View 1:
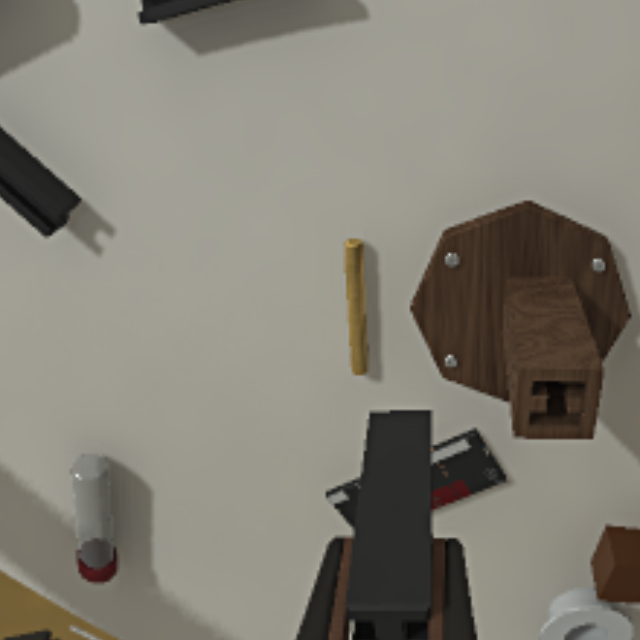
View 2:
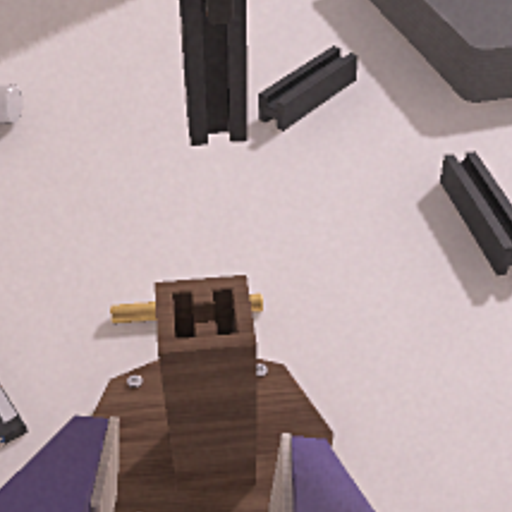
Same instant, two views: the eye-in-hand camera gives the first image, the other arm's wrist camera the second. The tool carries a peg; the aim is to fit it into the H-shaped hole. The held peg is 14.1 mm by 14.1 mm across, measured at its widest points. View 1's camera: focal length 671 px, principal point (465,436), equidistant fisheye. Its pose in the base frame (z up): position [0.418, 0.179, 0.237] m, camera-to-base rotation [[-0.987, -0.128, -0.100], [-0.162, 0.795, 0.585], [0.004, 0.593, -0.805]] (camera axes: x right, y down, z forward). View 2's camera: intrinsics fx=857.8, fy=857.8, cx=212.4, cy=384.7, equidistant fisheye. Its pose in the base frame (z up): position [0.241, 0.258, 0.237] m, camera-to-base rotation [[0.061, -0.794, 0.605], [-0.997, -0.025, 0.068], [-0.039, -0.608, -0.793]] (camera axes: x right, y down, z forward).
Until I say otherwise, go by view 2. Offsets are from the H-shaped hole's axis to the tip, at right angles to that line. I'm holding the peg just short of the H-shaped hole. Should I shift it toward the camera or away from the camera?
I should shift it toward the camera.
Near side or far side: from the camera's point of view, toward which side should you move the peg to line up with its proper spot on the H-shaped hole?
Near side
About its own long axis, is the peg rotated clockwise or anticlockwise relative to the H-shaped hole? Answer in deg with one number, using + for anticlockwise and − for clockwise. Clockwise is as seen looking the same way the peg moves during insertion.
+0.7
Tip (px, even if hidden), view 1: (402,433)
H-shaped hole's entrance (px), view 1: (557,405)
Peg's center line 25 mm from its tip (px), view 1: (397,505)
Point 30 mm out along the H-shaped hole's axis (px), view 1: (572,476)
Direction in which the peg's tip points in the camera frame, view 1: [-0.04, -0.59, 0.81]
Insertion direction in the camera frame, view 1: [0.00, -0.59, 0.81]
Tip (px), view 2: (216,128)
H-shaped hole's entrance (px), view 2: (203,312)
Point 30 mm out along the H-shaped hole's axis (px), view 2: (197,217)
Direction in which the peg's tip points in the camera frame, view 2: [0.03, 0.58, 0.81]
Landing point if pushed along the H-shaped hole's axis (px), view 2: (219,201)
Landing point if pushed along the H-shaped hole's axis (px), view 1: (408,379)
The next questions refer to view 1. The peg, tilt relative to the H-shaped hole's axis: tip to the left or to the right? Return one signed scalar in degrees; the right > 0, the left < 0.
-1.9
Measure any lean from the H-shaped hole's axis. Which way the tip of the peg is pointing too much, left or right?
It points too much to the left.
